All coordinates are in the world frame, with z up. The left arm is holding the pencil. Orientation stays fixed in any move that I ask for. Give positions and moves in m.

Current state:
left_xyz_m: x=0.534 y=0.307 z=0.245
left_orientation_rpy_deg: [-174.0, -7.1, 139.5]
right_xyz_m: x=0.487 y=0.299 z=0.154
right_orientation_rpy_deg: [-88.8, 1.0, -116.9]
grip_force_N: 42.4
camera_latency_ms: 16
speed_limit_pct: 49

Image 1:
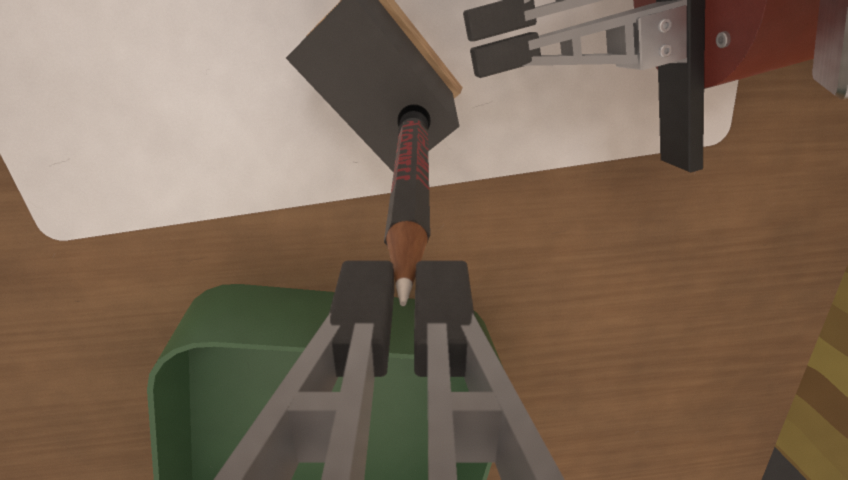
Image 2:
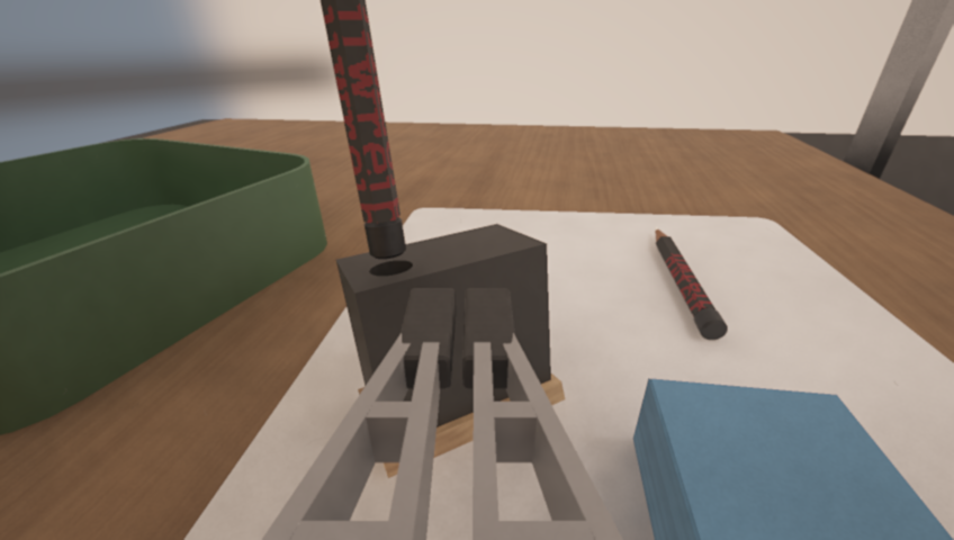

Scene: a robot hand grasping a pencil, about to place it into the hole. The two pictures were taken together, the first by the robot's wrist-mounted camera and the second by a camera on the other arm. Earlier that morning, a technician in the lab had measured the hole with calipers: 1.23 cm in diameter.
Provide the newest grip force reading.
42.4 N
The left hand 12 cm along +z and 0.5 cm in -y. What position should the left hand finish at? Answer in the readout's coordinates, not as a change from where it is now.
x=0.534 y=0.302 z=0.365
